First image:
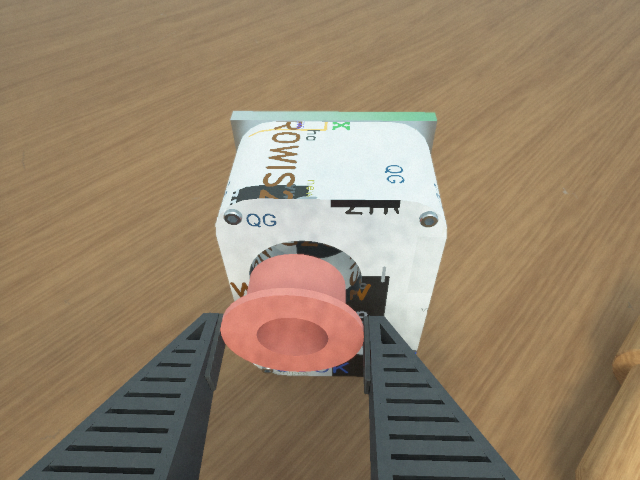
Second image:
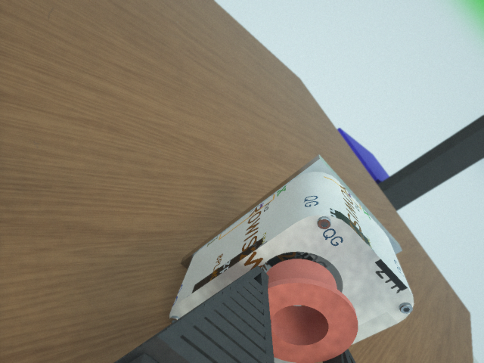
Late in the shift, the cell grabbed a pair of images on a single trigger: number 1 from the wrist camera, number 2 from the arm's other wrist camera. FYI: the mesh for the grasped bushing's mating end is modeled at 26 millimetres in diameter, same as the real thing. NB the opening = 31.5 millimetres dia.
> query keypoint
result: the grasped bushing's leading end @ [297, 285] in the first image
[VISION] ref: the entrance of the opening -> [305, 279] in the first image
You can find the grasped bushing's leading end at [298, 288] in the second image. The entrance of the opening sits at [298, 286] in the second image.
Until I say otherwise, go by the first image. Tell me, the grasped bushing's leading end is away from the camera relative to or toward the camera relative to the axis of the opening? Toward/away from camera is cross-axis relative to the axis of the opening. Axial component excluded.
Toward

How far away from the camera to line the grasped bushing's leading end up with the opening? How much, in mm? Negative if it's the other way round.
+1.4

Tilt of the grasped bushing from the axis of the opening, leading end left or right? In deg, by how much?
0°
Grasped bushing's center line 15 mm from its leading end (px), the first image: [292, 334]
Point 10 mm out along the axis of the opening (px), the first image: [303, 309]
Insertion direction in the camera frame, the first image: [0.03, -0.72, 0.70]
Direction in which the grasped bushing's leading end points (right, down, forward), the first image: [0.03, -0.72, 0.70]
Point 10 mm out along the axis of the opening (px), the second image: [299, 307]
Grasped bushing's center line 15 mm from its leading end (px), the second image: [299, 323]
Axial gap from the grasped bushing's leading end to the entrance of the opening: 3.6 mm
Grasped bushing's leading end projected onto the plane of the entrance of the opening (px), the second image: [298, 280]
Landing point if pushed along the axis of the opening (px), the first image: [298, 275]
